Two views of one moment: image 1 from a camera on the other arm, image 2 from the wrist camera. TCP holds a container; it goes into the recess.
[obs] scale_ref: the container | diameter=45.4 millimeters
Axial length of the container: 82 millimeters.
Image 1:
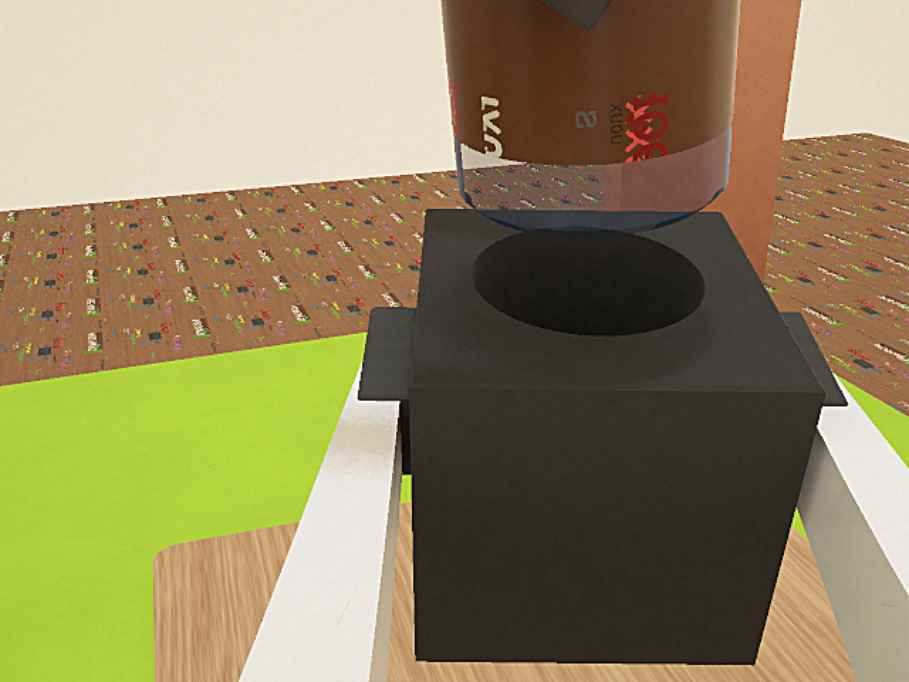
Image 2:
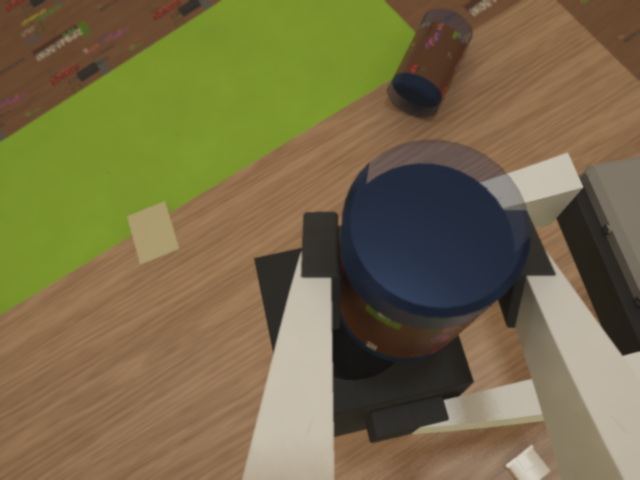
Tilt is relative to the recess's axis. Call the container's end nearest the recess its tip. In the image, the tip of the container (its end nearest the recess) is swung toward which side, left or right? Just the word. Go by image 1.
right
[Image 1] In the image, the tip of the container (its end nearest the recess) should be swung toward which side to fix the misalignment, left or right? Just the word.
left
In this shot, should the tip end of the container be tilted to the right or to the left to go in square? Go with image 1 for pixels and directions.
It should be tilted to the left.
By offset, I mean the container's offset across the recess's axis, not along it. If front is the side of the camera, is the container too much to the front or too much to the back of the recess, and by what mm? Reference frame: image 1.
Too much to the front, 16.4 mm.
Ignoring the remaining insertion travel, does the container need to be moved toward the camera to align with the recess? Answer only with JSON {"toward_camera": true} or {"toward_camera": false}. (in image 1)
{"toward_camera": false}
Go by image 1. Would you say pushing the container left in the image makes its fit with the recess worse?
Yes
